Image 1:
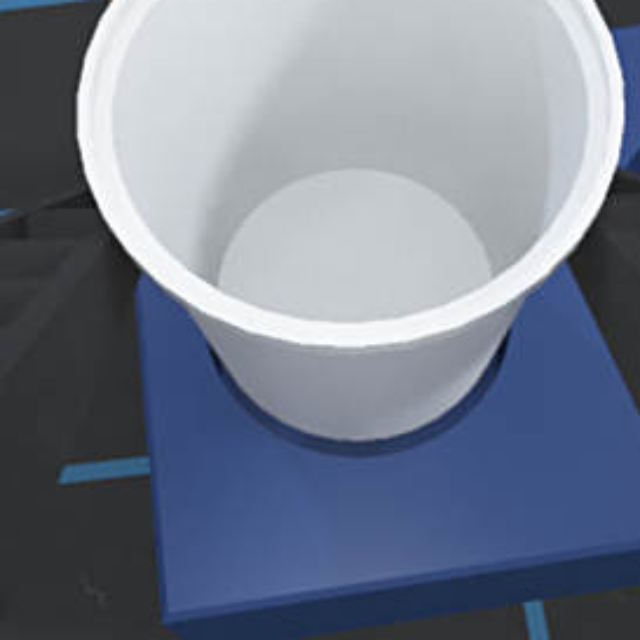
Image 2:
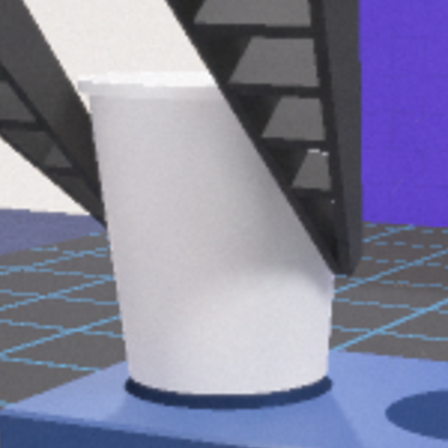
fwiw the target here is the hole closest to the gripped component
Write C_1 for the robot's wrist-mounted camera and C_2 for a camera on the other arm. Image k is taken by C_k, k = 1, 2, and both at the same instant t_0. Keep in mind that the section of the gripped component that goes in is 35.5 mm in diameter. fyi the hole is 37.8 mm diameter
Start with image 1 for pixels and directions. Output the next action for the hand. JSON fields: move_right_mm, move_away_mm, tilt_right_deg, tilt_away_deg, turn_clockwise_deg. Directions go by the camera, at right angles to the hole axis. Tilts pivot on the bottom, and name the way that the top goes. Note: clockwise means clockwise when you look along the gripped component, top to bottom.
{"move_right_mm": 0.2, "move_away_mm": -0.3, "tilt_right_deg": 0, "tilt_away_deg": 0, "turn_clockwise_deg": 0}
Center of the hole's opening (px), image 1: [356, 303]
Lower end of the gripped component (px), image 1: [354, 295]
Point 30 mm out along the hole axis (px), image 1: [353, 195]
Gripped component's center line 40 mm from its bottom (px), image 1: [348, 134]
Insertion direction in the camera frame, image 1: [0.06, 0.48, 0.88]
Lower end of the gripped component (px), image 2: [228, 370]
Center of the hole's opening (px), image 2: [228, 383]
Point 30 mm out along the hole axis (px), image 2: [223, 209]
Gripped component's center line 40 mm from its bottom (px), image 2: [220, 132]
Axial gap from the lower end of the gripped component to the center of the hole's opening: 2 mm
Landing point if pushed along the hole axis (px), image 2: [228, 383]
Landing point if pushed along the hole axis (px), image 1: [354, 301]
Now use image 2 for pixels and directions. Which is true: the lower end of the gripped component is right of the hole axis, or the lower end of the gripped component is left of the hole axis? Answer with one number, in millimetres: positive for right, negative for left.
0
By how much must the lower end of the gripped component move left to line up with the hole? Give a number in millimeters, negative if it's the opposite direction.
0
